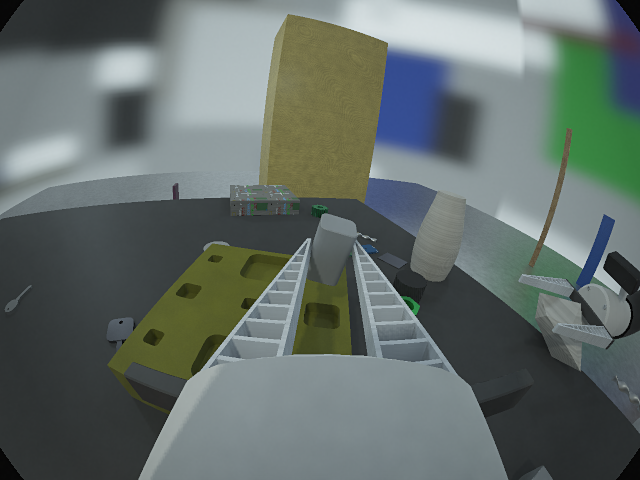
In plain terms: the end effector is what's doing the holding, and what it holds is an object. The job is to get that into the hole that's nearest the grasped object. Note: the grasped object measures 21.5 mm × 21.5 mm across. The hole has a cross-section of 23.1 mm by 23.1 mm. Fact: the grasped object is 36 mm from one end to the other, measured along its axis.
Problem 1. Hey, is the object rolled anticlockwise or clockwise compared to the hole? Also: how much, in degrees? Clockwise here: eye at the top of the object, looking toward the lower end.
0.0°
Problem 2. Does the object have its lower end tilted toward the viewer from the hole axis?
no
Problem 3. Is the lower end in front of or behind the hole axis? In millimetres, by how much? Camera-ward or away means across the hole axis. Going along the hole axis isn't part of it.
behind, 15.3 mm
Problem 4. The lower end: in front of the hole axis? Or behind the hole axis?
behind
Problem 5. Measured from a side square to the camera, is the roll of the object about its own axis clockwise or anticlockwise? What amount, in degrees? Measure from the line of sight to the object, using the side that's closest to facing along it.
anticlockwise, 8.7°
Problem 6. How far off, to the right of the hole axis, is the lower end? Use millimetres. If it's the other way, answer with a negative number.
-4.9
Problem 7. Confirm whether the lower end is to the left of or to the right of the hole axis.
left
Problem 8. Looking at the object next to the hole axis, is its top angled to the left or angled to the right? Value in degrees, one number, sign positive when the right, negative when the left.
9.7
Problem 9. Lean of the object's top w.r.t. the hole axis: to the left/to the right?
right
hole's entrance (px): (322, 315)
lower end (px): (321, 273)
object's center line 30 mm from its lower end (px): (335, 233)
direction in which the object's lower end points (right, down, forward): [-0.28, 0.83, 0.48]
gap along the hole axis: 22.0 mm
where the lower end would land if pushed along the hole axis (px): (317, 299)
